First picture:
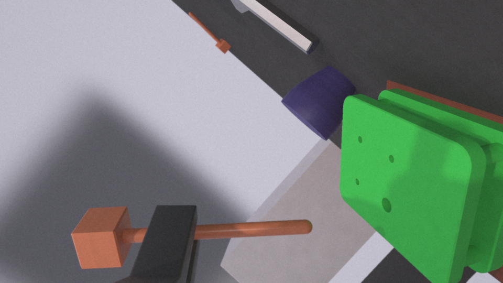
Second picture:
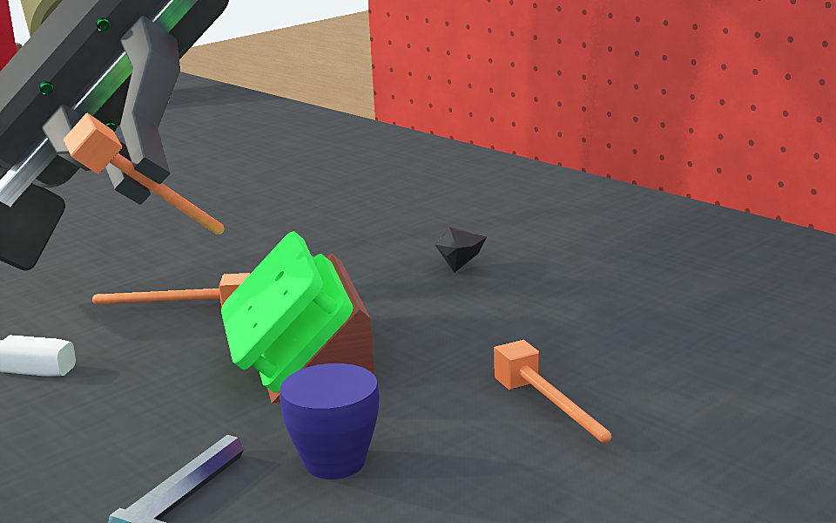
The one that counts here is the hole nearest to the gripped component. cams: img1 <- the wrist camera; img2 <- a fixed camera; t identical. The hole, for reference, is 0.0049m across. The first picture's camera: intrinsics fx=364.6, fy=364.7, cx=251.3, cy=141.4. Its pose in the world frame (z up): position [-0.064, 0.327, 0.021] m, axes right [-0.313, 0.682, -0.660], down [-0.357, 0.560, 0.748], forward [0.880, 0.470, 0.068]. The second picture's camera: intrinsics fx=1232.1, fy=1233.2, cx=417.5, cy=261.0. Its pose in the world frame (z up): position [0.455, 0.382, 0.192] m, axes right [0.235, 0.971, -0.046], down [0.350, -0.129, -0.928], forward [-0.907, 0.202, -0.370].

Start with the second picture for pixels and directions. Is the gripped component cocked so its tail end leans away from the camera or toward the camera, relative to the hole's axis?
toward

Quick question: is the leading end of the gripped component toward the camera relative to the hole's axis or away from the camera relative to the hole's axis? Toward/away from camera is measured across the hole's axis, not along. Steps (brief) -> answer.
The second picture: tip at (222, 231), hole at (279, 276)
The first picture: tip at (312, 226), hole at (386, 205)
Let g be the gap along the axis, d the offset away from the second picture's camera, and s the offset downward in the second picture
s ≈ 0.4 mm
In the second picture it looks 27.0 mm out along the axis: 0.94 g + 0.34 d = 27.0
In the first picture it looks 22.3 mm out along the axis: 0.84 g - 0.48 d - 0.25 s = 22.3
Solving: g = 27.9 mm, d = 2.2 mm
Answer: away

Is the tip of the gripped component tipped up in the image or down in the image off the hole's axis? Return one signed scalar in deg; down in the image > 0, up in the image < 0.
-4
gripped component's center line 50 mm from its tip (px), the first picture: (147, 234)
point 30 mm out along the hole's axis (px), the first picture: (303, 226)
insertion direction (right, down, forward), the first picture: [0.95, -0.17, 0.27]
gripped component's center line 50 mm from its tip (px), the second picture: (121, 162)
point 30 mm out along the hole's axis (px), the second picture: (219, 228)
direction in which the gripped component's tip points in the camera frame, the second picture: [0.60, 0.46, 0.66]
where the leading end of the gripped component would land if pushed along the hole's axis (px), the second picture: (277, 275)
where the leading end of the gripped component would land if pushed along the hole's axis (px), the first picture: (390, 206)
